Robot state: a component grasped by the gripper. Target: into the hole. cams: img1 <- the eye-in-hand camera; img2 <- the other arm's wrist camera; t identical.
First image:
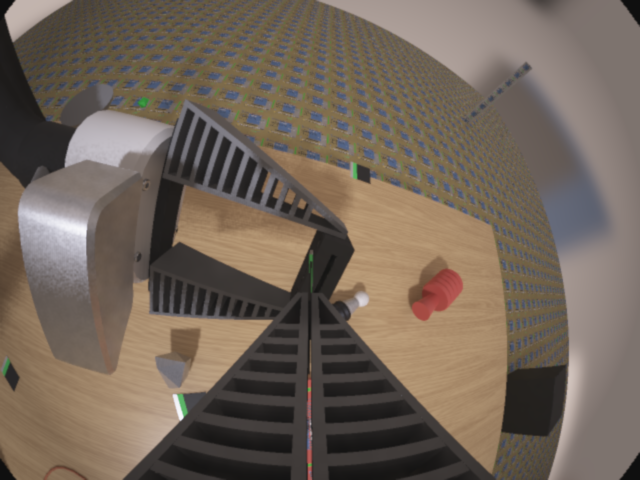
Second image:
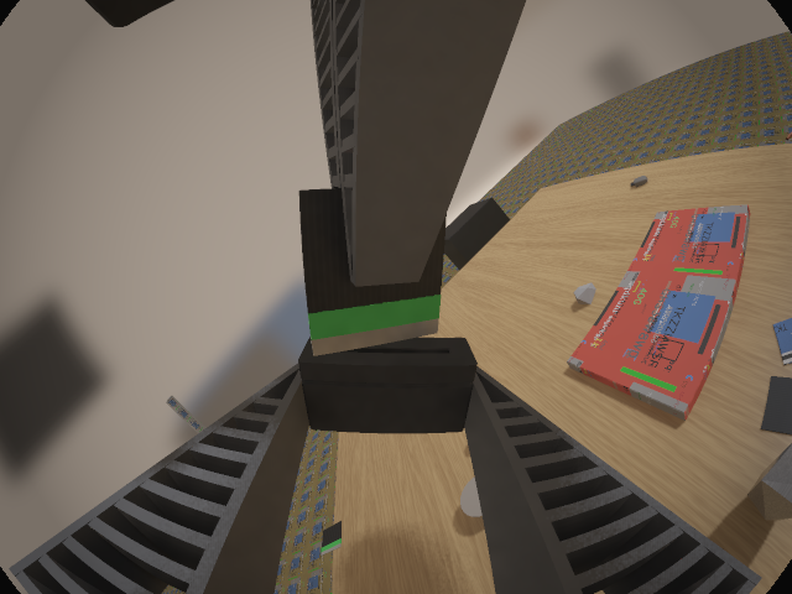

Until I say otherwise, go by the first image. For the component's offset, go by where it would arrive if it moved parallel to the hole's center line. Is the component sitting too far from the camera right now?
No
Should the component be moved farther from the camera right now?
Yes
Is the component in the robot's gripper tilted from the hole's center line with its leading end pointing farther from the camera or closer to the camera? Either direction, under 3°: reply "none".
none
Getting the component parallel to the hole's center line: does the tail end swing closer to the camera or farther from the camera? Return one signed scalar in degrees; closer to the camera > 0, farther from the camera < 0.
-1
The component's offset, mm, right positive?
-4 mm
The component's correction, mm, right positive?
4 mm
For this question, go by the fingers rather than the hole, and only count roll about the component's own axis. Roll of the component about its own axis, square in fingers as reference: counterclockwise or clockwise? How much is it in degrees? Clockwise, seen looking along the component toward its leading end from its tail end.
0°
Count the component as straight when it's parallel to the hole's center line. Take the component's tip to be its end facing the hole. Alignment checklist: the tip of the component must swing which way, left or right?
left
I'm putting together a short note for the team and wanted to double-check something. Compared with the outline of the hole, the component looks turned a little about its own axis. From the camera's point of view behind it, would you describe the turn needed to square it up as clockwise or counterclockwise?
Clockwise
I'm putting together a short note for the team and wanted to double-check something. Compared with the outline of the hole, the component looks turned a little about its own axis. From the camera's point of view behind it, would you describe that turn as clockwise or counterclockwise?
Counterclockwise
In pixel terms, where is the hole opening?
(319, 286)
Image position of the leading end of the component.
(310, 284)
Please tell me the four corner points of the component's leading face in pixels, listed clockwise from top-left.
(309, 250), (312, 250), (311, 313), (309, 313)
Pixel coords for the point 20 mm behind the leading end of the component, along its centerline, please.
(309, 314)
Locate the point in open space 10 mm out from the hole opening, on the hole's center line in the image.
(321, 299)
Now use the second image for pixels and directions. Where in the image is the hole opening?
(387, 350)
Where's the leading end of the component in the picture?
(378, 343)
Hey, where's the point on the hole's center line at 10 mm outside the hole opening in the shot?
(388, 313)
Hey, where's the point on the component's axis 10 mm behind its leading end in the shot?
(378, 302)
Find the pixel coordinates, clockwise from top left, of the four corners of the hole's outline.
(327, 346), (448, 348), (450, 352), (325, 350)
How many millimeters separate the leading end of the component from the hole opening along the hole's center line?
5 mm
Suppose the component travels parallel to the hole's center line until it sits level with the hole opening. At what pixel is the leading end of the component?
(378, 360)
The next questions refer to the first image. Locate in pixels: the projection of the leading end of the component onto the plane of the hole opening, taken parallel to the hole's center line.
(310, 278)
